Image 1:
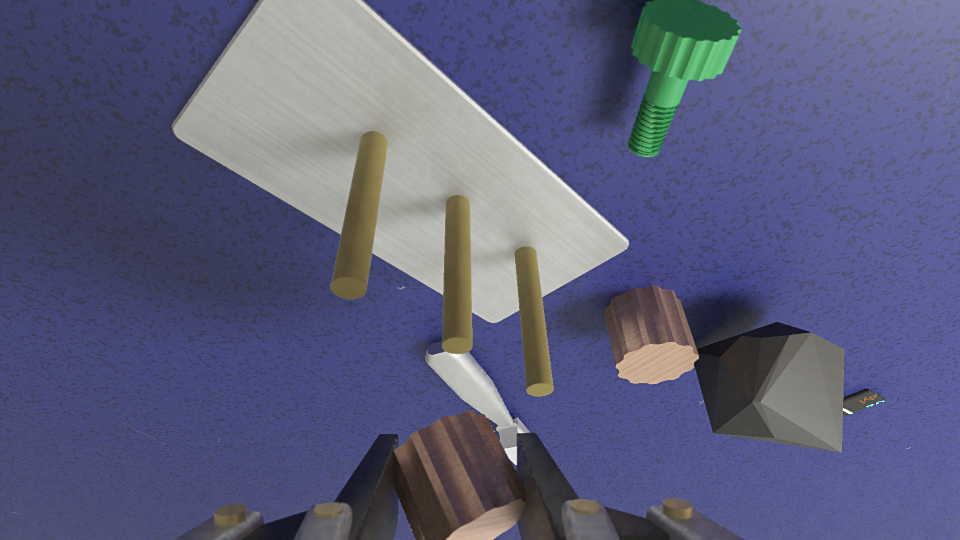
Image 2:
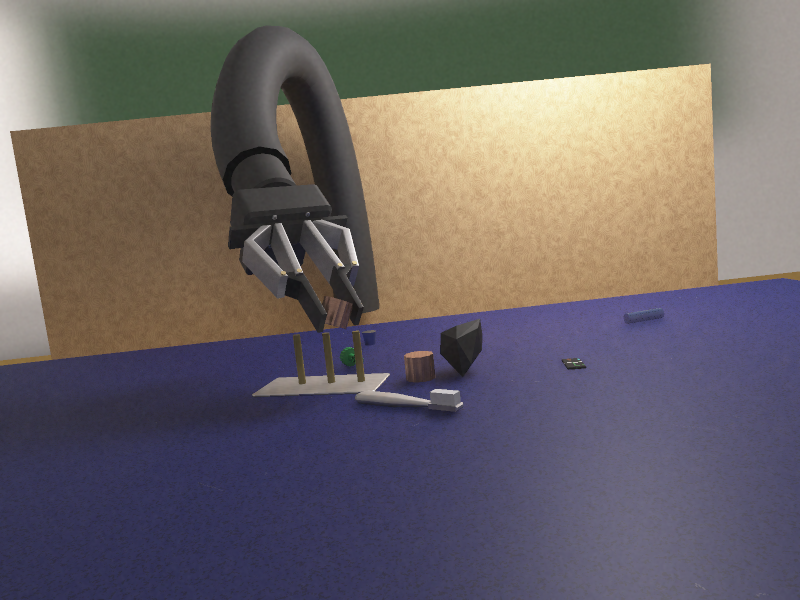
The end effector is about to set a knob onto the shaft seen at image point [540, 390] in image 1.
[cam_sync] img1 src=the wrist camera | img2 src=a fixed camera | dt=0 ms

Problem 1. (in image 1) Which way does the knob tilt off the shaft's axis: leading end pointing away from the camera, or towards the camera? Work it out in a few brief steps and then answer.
If it were straight, the knob would be seen about 67° from end-on
It's seen about 69° from end-on
Its tail end leans 69 - 67 = 2° away from the camera, so its leading end points towards the camera
Answer: Towards

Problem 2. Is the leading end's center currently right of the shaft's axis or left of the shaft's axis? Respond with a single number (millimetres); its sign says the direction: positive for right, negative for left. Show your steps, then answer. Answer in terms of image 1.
Leading end at [438, 443], shaft at [540, 390]
Gap along the axis ≈ 11.2 mm
Pushed straight on, it lands at [439, 402]
Its miss has a component of 100.9 px left
Scale that way ≈ 3.9 px/mm
Offset = 100.9 / 3.9 = 25.9 mm
Answer: -25.9

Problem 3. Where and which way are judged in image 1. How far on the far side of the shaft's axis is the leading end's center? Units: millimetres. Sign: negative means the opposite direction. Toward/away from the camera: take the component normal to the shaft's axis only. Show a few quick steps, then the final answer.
Image 1: leading end at [438, 443], shaft at [540, 390]
Image 2: leading end at [331, 325], shaft at [355, 331]
Let g be the gap along the axis, d the offset away from image 1's camera, and s the offset to the right in image 1
s ≈ -25.9 mm
In image 1 it looks 10.8 mm out along the axis: 0.88 g + 0.47 d + 0.05 s = 10.8
In image 2 it looks 8.1 mm out along the axis: 0.98 g - 0.15 d + 0.09 s = 8.1
Solving: g = 11.3 mm, d = 4.5 mm
Answer: +4.5

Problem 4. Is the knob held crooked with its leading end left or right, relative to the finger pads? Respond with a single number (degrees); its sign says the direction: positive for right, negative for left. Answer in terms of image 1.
-26
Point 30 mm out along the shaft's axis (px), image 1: [553, 514]
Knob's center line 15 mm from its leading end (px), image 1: [465, 500]
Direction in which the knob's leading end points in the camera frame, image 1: [-0.46, -0.68, 0.57]
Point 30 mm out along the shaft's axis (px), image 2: [352, 299]
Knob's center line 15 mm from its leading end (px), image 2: [336, 308]
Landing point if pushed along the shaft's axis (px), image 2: [333, 337]

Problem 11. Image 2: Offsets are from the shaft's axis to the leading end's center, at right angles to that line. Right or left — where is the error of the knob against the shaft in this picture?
Left

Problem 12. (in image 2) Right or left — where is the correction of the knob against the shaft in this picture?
Right
